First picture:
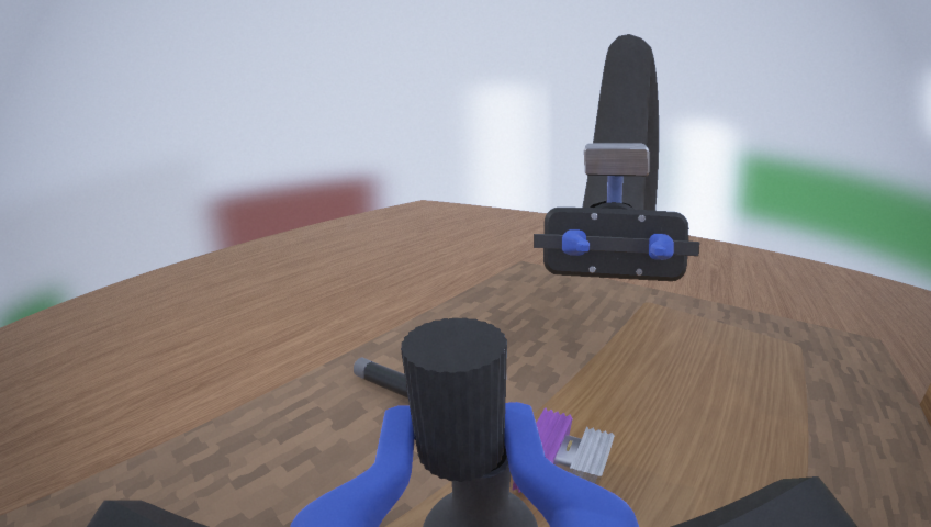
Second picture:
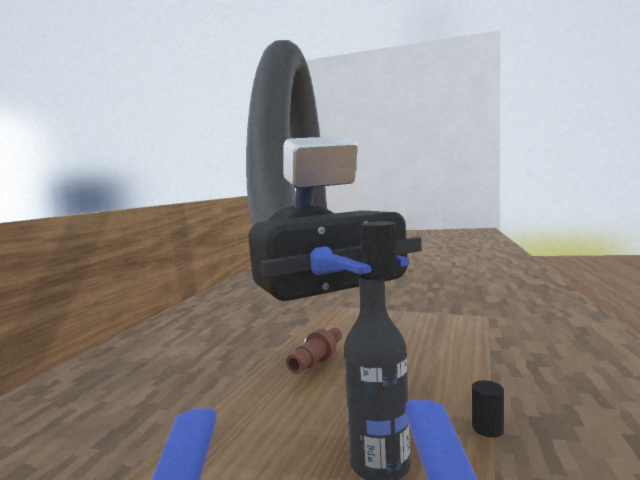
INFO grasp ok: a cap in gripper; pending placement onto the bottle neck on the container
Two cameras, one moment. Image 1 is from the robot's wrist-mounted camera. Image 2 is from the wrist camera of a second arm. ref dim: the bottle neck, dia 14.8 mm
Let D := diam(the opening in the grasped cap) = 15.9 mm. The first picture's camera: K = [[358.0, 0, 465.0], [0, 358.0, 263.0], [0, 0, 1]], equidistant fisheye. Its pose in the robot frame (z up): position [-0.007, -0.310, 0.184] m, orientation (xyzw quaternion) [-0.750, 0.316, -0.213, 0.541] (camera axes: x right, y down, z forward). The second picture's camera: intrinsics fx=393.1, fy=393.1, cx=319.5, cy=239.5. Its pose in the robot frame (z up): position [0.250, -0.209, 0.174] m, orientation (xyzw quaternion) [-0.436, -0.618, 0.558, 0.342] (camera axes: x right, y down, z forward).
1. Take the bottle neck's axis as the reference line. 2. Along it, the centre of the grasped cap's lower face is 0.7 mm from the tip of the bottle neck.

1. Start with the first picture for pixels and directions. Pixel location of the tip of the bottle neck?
(481, 453)
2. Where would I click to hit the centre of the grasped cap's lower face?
(460, 448)
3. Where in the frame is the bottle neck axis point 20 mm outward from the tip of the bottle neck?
(481, 388)
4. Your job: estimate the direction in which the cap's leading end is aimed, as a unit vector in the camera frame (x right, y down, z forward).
[0.04, 0.95, 0.32]
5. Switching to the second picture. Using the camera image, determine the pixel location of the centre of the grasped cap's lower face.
(379, 274)
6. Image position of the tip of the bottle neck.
(371, 276)
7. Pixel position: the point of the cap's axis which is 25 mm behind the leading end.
(378, 232)
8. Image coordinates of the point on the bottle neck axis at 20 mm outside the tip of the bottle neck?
(369, 242)
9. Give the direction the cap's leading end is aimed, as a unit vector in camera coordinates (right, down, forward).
[0.05, 0.99, 0.15]
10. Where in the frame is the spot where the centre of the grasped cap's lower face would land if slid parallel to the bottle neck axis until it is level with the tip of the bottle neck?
(379, 275)
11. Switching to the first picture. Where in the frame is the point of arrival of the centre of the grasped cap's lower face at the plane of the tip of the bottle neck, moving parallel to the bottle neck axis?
(460, 450)
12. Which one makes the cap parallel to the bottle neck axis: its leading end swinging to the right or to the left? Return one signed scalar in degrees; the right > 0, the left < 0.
-1
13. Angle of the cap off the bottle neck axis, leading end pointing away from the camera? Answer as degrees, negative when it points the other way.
0
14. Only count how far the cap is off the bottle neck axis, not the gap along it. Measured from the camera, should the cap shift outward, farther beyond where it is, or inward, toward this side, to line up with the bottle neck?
Inward
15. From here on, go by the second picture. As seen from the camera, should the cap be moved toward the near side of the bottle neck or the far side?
near
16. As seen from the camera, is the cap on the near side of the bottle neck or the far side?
far
